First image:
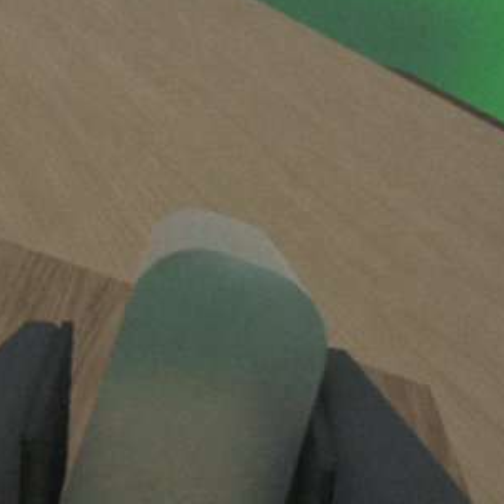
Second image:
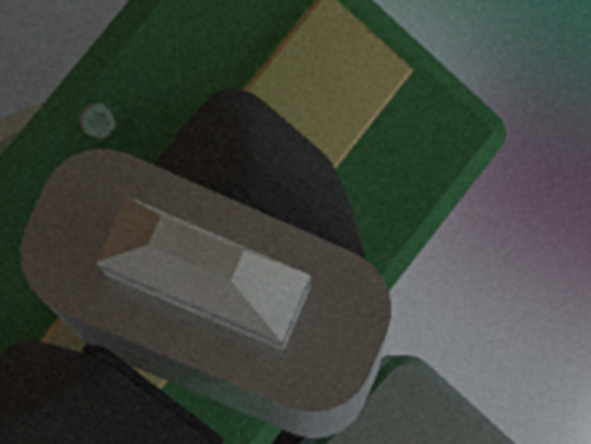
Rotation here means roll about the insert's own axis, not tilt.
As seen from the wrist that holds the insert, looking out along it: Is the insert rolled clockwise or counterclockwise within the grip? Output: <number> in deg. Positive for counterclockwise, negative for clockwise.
-14

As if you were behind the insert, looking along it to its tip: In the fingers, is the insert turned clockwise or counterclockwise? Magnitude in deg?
14 degrees clockwise

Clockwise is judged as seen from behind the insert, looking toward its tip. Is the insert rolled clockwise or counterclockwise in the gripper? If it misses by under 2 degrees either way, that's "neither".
clockwise
